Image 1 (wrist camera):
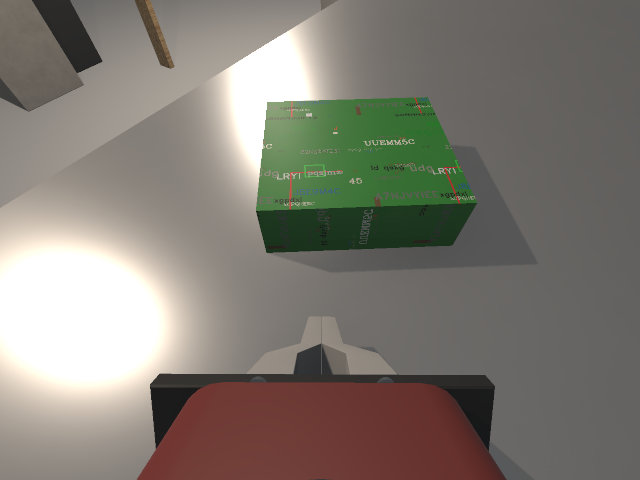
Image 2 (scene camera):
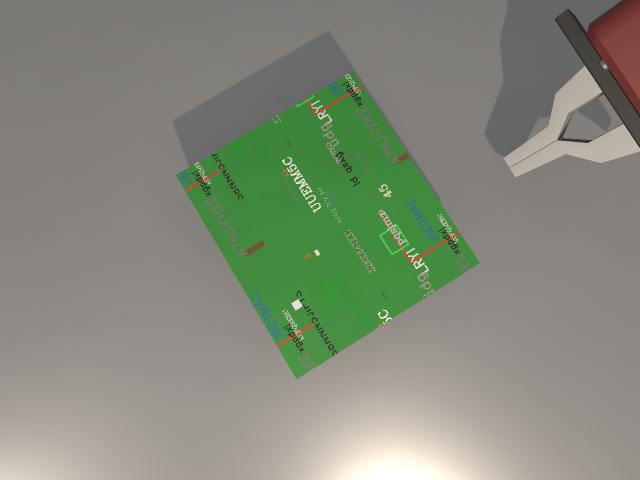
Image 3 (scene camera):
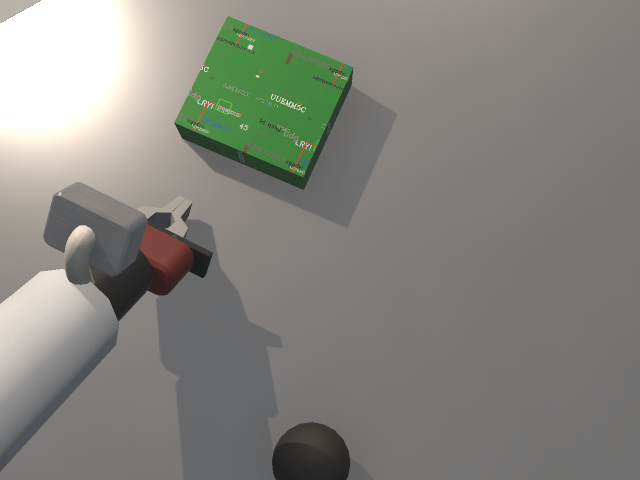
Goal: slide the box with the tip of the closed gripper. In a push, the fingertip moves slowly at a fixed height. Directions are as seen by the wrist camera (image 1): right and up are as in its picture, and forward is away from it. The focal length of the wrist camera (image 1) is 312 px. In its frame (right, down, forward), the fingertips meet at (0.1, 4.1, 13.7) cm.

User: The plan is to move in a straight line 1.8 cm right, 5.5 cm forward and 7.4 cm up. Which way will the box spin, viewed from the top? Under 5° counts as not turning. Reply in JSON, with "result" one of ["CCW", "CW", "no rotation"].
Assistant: {"result": "no rotation"}
